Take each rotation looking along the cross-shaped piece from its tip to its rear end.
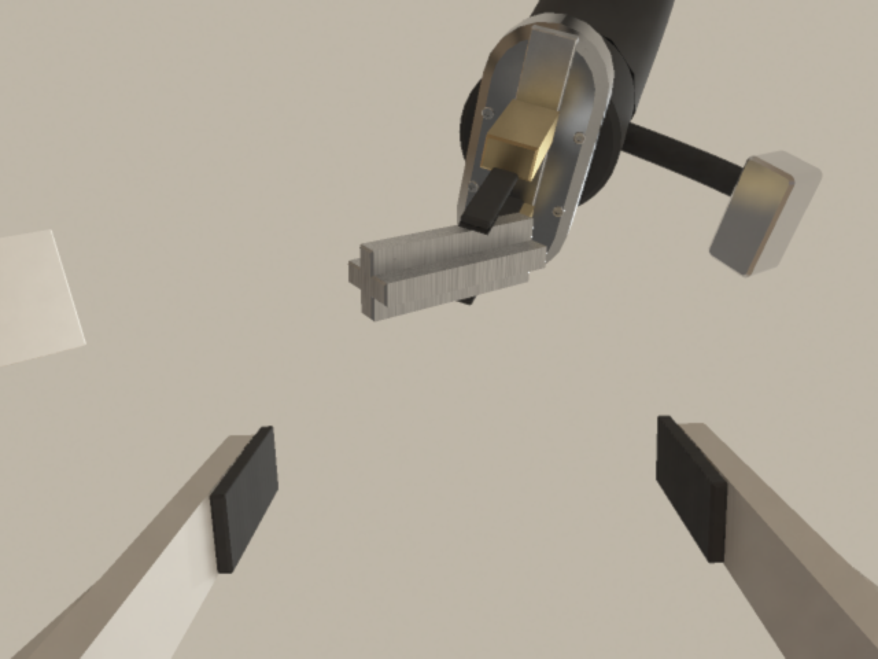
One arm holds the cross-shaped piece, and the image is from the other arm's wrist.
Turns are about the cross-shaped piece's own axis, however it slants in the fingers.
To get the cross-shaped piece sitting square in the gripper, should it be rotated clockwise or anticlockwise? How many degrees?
14 degrees clockwise
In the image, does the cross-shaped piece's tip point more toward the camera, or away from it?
Toward
